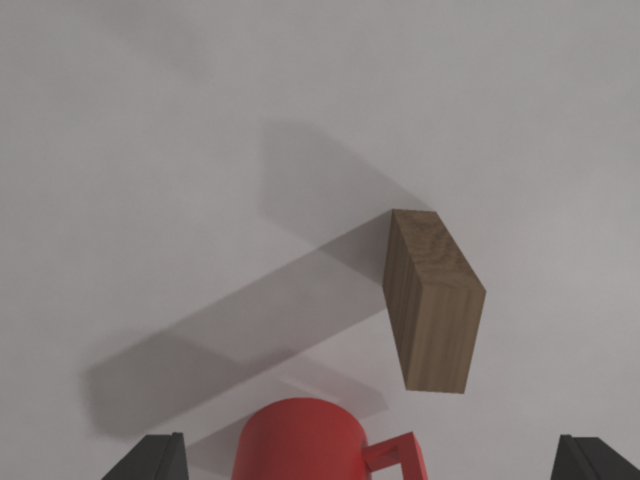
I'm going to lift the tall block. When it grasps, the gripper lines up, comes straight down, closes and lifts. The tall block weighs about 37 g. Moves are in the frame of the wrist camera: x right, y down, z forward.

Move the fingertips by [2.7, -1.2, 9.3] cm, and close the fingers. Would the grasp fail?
No.

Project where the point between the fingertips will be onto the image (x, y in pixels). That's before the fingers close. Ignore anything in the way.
[415, 327]
